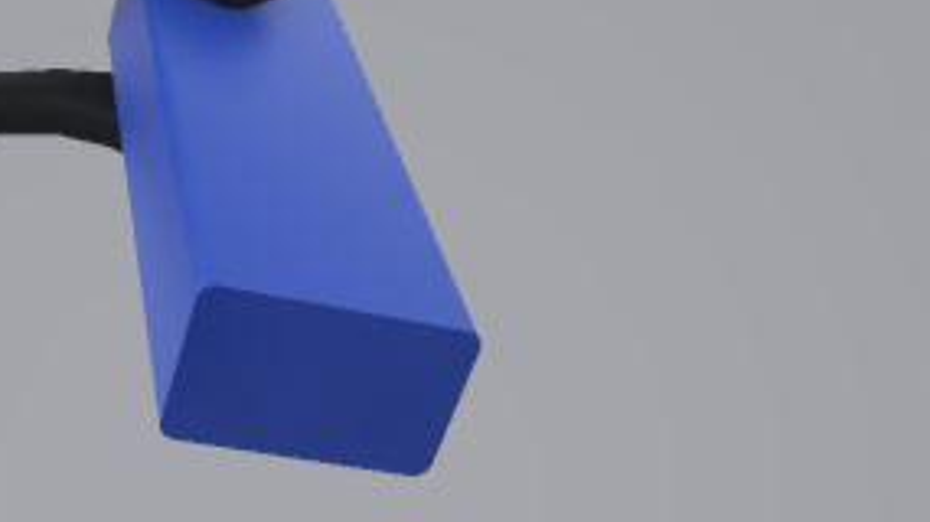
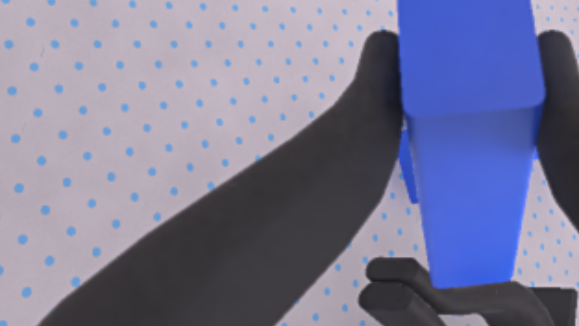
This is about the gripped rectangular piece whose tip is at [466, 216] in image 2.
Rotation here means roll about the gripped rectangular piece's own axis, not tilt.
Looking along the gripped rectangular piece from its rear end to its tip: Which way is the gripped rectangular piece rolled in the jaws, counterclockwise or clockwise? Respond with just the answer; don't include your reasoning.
counterclockwise
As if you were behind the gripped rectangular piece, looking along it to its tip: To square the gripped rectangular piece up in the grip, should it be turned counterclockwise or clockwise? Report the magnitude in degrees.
clockwise, 6°
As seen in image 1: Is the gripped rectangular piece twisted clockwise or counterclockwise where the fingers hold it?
clockwise
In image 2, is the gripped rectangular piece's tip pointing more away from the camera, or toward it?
away
